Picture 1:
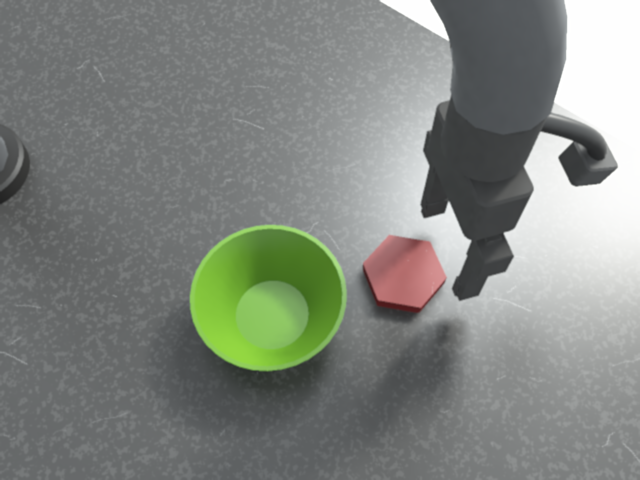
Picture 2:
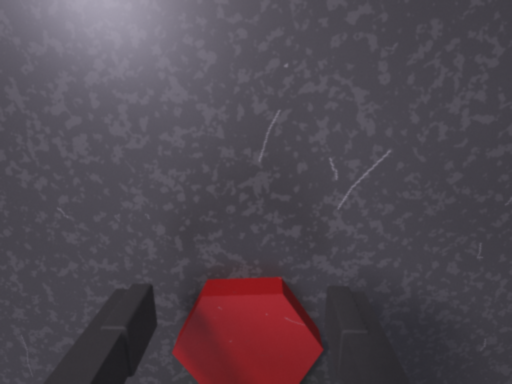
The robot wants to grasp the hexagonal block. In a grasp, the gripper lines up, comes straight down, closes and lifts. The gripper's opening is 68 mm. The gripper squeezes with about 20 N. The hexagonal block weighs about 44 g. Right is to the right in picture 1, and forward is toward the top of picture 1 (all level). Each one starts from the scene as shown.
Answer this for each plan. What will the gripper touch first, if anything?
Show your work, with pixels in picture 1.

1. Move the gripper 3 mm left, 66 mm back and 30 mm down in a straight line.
Path of the gripper's tip: [448, 249] to [445, 334]
Height above the table: 30 mm to 0 mm
After 40 mm, a finger hits the hexagonal block at [420, 256].
Answer: The hexagonal block

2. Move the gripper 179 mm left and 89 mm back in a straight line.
Path of the gripper's tip: [448, 249] to [235, 349]
Height above the table: 30 mm to 30 mm
After 94 mm, a finger hits the bowl at [328, 251].
Answer: The bowl

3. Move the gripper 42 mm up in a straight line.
Path of the gripper's tip: [448, 249] to [456, 227]
Height above the table: 30 mm to 72 mm
Nothing is in the way.
Answer: Nothing

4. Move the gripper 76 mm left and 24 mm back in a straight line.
Path of the gripper's tip: [448, 249] to [361, 275]
Height above the table: 30 mm to 30 mm
Nothing is in the way.
Answer: Nothing

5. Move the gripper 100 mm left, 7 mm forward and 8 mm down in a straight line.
Path of the gripper's tip: [448, 249] to [331, 247]
Height above the table: 30 mm to 22 mm
After 95 mm, a finger hits the bowl at [344, 280].
Answer: The bowl
